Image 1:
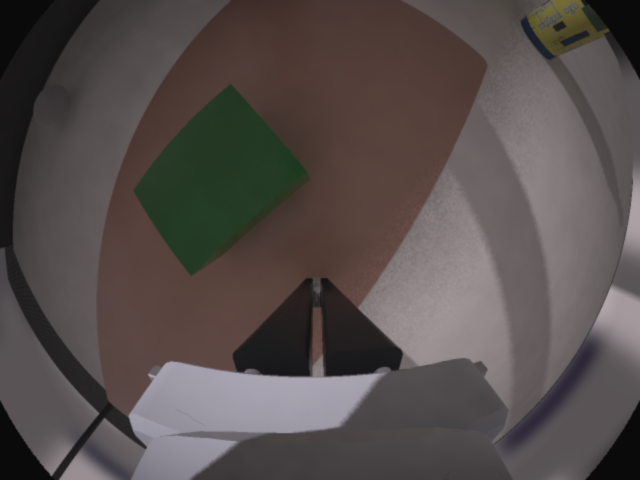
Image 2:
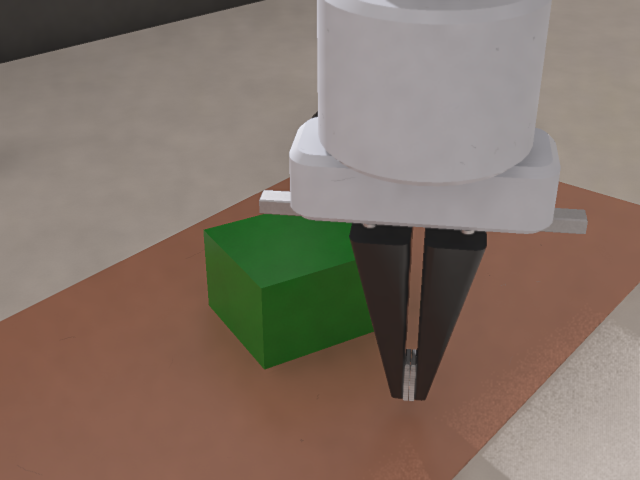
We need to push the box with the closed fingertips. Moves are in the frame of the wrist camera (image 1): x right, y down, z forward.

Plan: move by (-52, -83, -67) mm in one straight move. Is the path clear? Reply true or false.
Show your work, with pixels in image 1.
Path of the gripper's tip: (316, 285) to (191, 111)
Height above the table: 8 mm to 58 mm
After 49 mm, a finger hits the box at (248, 220).
Answer: false

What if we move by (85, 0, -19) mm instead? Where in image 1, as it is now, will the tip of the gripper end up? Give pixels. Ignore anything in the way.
(453, 286)

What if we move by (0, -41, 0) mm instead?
(316, 220)
